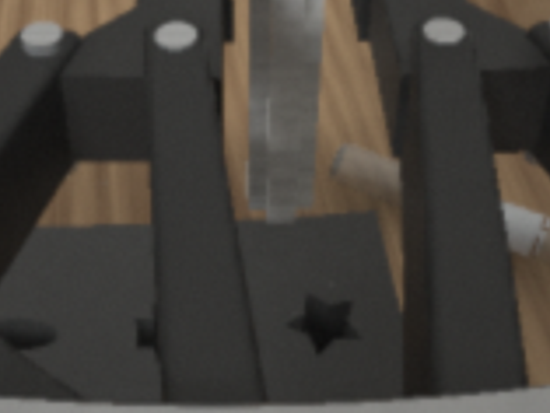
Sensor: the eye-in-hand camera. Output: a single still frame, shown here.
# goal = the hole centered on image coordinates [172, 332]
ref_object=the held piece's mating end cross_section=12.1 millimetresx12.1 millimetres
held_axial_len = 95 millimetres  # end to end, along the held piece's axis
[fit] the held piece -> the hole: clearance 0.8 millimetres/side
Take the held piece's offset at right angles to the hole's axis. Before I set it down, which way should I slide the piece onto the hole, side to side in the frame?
Left
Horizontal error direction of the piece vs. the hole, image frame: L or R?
R
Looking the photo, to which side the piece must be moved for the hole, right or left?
Left
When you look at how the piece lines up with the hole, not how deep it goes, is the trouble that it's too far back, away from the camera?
Yes
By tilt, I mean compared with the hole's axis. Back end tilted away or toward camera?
away
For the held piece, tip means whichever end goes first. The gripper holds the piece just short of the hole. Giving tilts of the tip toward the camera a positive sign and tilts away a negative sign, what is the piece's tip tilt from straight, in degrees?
+3°
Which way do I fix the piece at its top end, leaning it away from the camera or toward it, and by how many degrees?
Toward the camera, 3°
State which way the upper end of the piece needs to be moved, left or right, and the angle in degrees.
Right, 2 degrees
